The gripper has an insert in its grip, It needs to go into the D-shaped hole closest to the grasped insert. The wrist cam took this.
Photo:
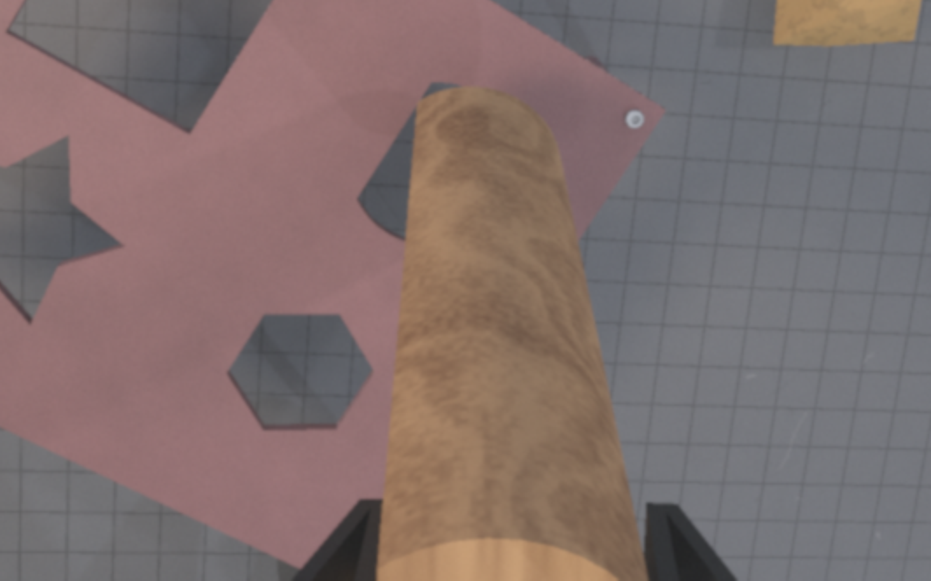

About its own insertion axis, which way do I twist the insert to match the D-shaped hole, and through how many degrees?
Clockwise, through 32 degrees.
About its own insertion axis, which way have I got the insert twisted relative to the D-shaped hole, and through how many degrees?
Counterclockwise, through 32 degrees.
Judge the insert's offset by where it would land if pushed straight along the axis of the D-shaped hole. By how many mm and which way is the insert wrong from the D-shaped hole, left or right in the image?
7.1 mm right
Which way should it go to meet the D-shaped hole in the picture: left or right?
Left
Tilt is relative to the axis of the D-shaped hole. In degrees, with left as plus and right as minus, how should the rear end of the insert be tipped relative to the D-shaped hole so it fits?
-5°
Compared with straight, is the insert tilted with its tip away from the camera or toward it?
It's tilted with its tip toward the camera.
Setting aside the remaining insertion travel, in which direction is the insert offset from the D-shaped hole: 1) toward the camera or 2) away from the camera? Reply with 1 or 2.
1
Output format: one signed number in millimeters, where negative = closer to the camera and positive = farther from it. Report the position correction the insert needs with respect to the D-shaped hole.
3.5
